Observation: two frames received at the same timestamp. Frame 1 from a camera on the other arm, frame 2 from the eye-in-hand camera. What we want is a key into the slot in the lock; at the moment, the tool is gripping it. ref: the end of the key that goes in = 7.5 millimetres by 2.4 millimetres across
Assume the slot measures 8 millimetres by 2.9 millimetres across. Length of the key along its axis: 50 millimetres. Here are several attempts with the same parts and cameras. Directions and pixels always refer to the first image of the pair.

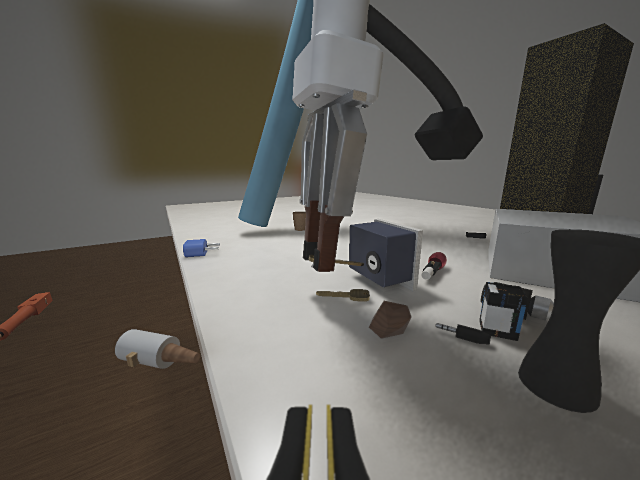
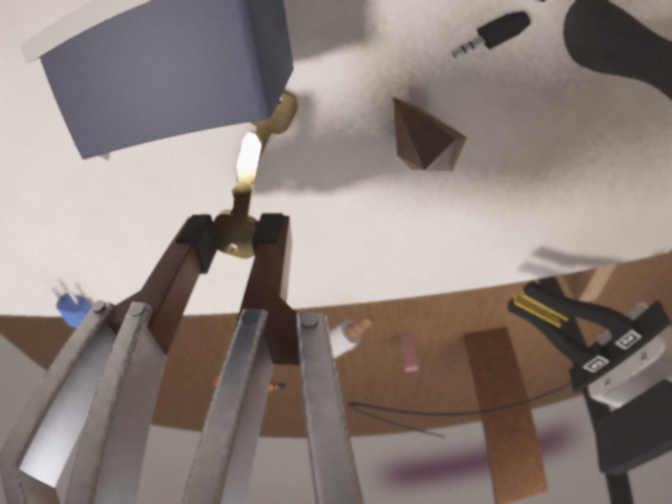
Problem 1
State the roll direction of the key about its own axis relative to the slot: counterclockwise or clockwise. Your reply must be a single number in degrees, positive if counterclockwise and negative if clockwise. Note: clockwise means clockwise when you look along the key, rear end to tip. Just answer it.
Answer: 6
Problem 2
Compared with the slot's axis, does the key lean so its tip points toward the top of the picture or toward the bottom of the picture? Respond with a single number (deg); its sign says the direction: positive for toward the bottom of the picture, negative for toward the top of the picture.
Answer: 18
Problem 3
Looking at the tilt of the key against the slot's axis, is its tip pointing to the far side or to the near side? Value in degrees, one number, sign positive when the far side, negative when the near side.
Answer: -16
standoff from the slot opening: 12.5 mm

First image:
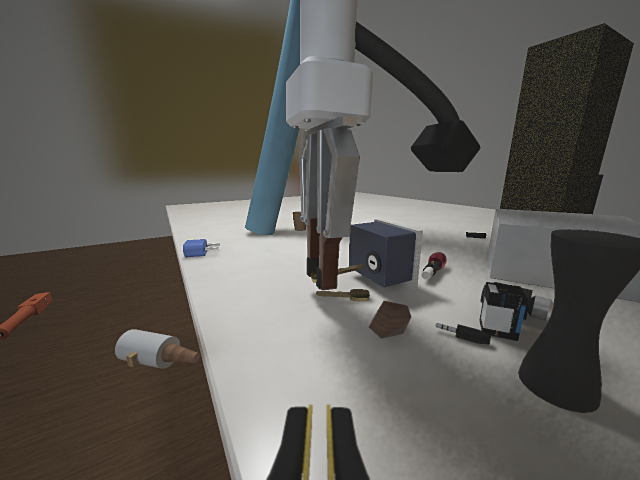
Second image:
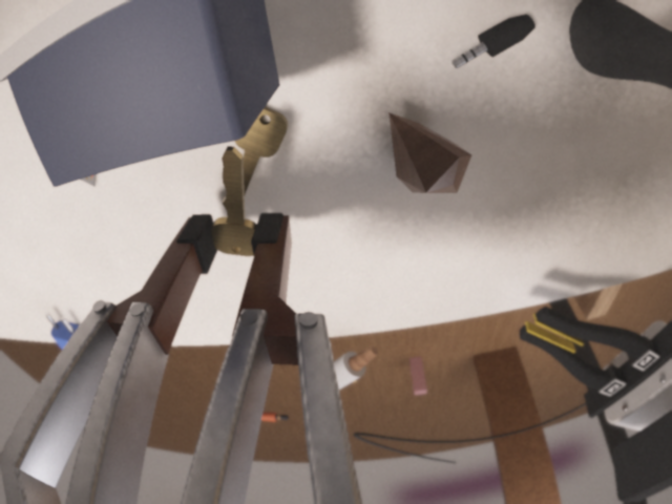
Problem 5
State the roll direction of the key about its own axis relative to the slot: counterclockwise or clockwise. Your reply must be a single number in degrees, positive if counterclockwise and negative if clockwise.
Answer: 0
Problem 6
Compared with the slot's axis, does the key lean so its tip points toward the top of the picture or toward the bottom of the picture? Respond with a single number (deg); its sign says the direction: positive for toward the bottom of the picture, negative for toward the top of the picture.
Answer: -2
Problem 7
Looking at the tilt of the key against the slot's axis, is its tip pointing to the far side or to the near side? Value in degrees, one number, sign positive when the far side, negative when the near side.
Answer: -19
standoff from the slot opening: 10.5 mm

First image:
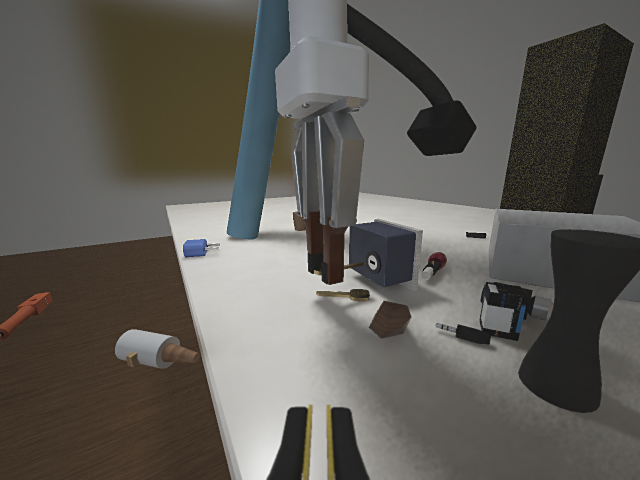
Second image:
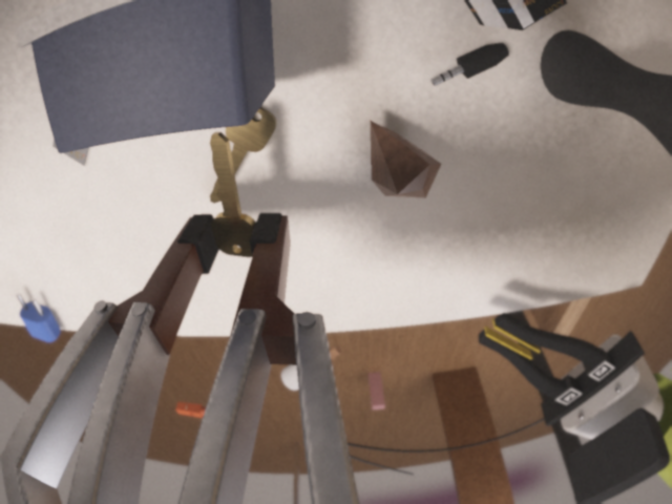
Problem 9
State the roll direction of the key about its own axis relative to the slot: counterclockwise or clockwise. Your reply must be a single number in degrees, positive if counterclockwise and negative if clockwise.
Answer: 12
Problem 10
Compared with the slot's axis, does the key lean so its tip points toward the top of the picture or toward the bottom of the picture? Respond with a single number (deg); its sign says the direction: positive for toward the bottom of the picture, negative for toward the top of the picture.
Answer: 0
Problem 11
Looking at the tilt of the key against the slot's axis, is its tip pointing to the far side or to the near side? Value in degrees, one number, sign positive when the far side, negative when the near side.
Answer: 0
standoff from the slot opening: 8.2 mm

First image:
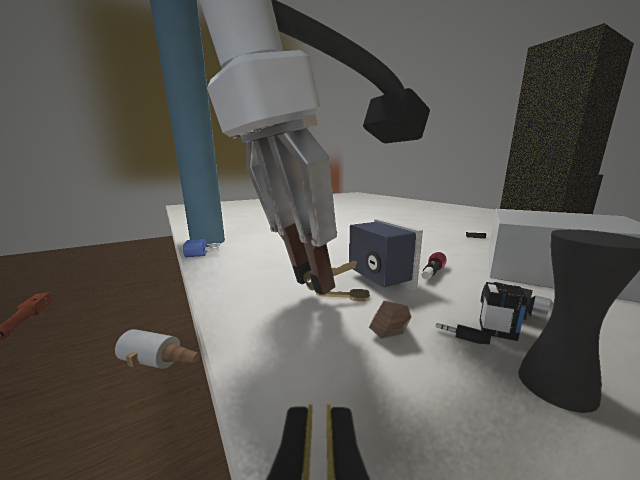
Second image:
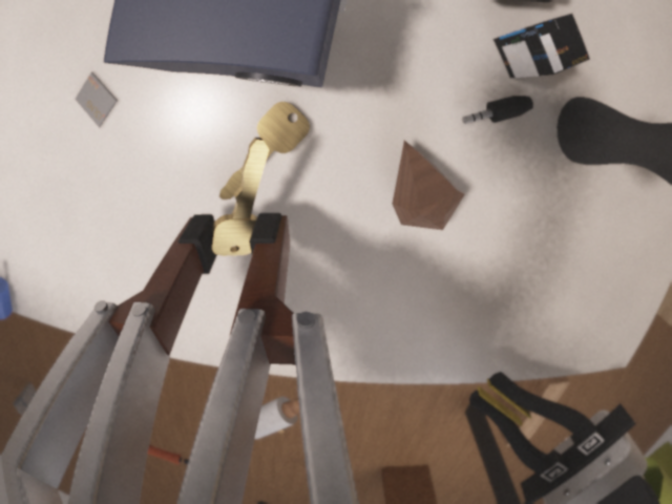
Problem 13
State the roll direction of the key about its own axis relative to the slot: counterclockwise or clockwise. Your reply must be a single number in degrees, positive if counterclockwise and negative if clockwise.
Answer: -30
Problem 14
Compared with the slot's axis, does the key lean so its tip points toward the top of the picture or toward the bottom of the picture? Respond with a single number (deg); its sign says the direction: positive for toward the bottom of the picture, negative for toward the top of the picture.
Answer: -10
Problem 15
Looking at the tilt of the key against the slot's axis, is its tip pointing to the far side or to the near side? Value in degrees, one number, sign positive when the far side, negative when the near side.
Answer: -15
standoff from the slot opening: 18.4 mm

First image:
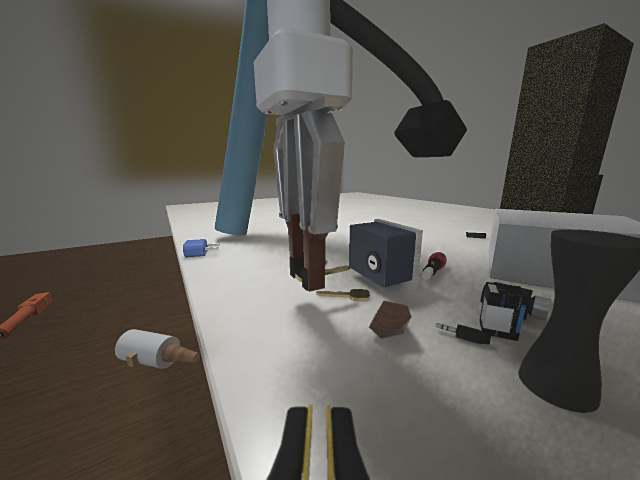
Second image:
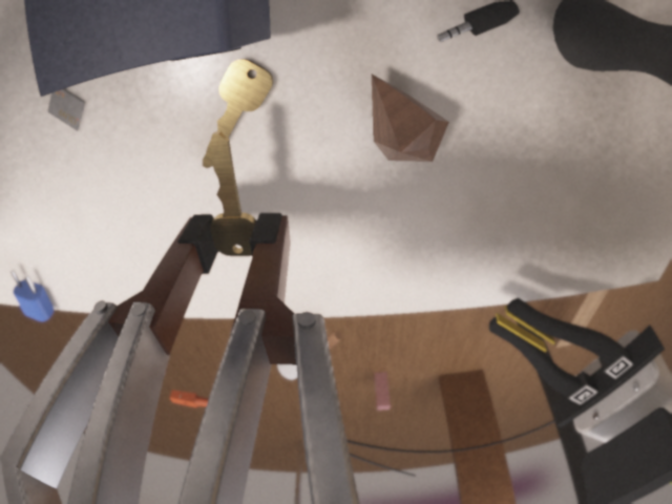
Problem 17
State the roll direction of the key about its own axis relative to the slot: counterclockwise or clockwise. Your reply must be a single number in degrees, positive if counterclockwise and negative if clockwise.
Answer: 0
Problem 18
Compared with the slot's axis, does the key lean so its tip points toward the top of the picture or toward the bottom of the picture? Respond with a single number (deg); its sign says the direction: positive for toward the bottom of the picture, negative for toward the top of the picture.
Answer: 0
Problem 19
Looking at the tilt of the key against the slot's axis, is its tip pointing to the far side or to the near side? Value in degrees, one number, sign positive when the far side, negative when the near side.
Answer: 0
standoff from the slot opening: 26.0 mm
